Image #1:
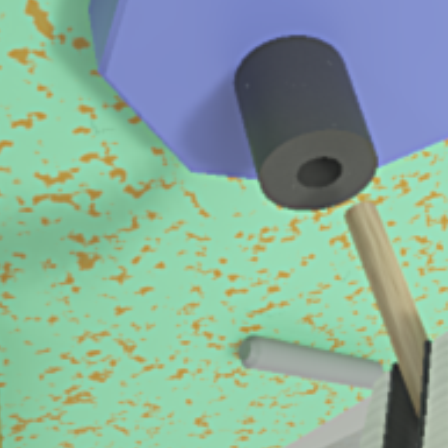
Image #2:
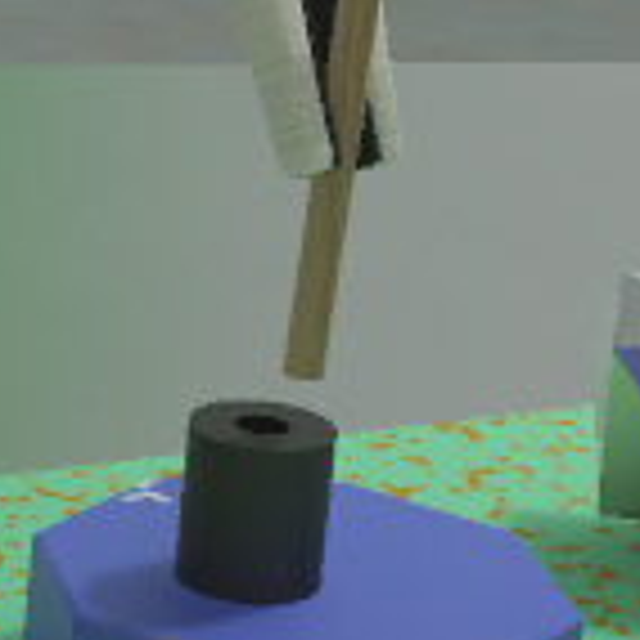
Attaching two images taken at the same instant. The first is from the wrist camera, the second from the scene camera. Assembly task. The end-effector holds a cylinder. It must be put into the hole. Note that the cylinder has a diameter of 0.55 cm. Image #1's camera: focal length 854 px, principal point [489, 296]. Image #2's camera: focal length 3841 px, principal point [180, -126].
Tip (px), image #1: [360, 212]
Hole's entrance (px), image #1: [319, 172]
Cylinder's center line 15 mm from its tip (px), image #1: [389, 287]
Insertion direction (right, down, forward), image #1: [-0.33, -0.82, 0.47]
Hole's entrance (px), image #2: [263, 424]
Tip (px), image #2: [303, 373]
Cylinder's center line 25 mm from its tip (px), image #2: [330, 193]
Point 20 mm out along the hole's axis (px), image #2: [277, 281]
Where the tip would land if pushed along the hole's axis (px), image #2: [296, 433]
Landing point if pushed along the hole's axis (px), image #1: [347, 174]
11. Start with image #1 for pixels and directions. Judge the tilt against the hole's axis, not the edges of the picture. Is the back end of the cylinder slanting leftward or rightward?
It slants rightward.
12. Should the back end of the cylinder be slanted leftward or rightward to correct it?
It should be slanted leftward.
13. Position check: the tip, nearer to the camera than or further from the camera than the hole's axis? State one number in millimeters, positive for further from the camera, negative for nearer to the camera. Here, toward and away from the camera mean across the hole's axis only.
2.3
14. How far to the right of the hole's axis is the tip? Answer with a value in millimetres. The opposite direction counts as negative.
4.3
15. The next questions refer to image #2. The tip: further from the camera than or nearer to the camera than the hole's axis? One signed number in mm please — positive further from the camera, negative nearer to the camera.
-1.9
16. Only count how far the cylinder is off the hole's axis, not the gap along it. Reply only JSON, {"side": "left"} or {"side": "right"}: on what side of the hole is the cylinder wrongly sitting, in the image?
{"side": "right"}
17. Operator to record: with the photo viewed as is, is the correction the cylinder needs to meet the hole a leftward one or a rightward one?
Leftward
